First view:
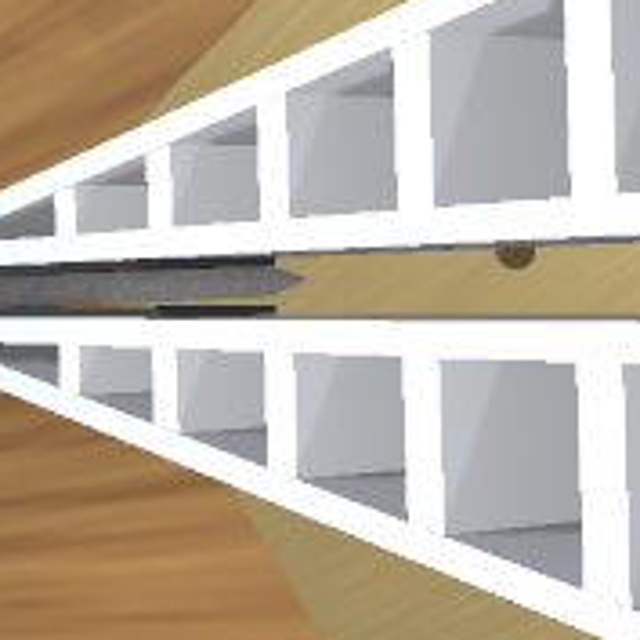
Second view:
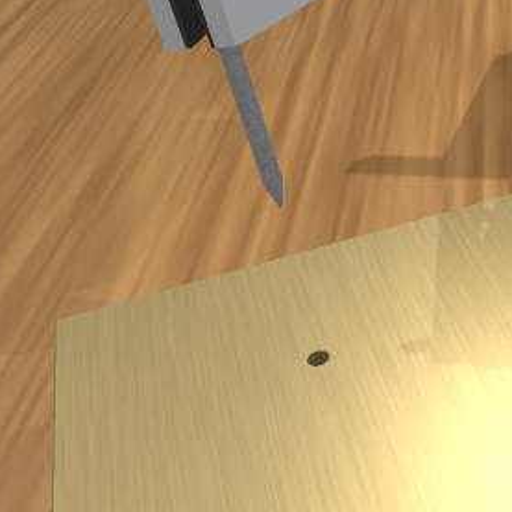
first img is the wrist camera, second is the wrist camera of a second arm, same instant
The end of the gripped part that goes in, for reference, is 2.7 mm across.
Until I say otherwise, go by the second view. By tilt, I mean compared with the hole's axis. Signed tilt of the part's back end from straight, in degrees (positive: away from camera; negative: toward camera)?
+1.9°
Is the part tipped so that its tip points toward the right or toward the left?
Its tip points toward the right.
